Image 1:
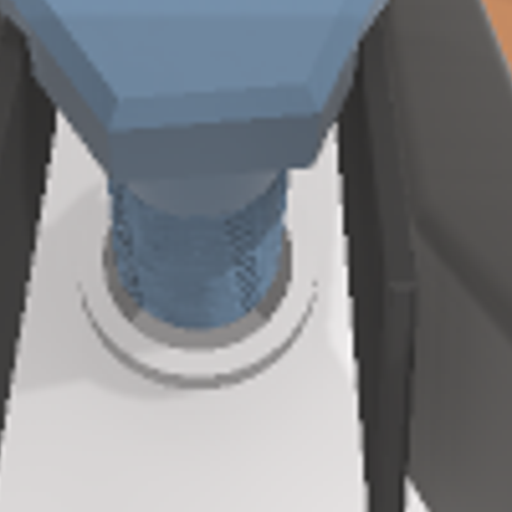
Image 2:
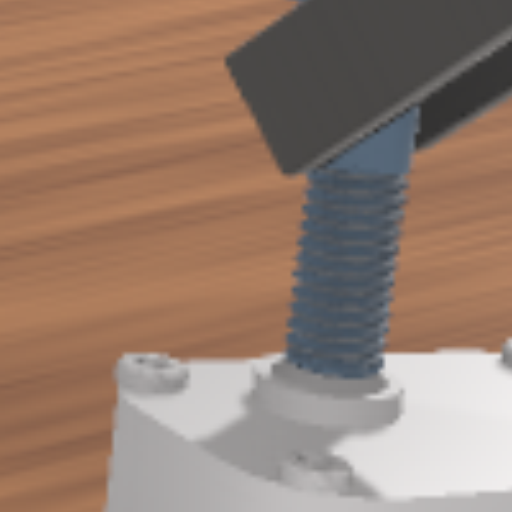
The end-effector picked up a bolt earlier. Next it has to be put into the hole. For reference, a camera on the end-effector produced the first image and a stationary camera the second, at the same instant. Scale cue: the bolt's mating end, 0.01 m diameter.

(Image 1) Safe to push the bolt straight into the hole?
Yes. It's lined up and straight, so guide it straight in.
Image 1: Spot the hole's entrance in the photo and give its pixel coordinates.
(197, 257)
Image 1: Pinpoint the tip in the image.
(197, 253)
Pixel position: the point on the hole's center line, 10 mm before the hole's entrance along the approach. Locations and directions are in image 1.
(197, 201)
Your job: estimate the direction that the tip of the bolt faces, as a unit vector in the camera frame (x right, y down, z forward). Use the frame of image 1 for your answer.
[0.01, 0.46, 0.89]
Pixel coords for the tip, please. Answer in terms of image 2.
(332, 363)
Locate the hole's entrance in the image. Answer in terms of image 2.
(329, 376)
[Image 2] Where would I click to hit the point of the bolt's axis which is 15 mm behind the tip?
(353, 213)
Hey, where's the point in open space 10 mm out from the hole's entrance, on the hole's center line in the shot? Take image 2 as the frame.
(342, 276)
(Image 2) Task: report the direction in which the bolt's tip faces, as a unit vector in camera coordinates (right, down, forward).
[-0.19, 0.91, 0.38]
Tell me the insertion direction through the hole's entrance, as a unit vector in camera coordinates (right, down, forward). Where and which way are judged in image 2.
[-0.19, 0.91, 0.38]
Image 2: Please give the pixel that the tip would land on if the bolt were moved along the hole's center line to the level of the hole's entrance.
(331, 376)
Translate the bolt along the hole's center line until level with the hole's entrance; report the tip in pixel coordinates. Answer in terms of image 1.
(197, 260)
